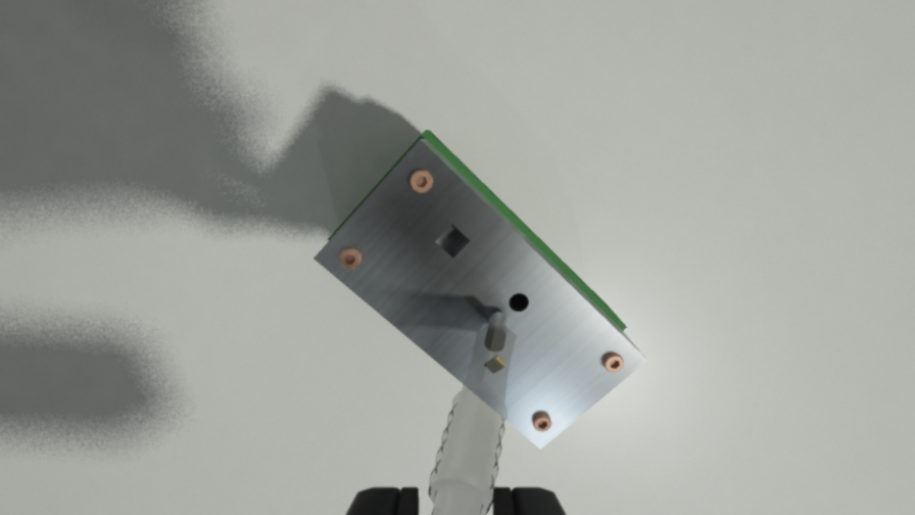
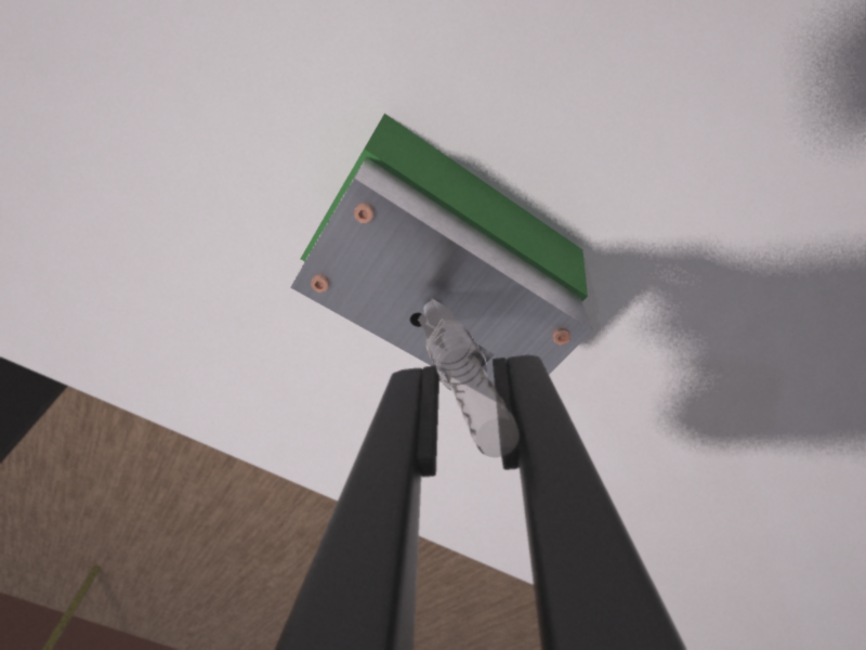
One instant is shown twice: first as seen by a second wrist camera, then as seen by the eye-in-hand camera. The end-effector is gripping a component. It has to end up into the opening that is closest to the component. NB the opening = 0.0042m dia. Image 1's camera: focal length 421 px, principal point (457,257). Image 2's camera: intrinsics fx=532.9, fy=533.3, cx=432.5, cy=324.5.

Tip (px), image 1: (499,319)
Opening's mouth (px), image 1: (518,302)
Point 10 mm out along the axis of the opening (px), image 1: (526,323)
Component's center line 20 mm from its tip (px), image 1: (483,390)
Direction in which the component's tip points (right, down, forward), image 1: [0.22, -0.48, 0.85]
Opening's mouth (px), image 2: (418,319)
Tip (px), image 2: (431,309)
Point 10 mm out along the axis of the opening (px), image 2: (415,342)
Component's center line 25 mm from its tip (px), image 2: (449,343)
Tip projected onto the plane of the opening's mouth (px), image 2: (431,306)
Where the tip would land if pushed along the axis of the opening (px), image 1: (499,317)

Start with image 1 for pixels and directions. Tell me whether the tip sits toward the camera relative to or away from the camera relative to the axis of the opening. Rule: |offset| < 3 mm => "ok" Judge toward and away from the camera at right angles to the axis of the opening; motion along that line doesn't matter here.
ok

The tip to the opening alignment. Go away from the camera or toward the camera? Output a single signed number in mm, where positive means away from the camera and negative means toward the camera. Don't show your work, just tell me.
-1.9

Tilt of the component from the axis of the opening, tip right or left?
Right

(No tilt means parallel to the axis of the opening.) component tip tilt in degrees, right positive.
16

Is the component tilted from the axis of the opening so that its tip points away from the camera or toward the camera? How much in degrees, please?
9° toward

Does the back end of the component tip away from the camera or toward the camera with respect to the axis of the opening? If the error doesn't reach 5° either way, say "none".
Away

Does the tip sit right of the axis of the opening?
No

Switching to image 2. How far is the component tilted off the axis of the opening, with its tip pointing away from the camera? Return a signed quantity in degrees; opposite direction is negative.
+16

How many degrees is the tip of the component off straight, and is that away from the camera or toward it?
16°, away from the camera

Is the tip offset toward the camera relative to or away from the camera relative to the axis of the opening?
Toward
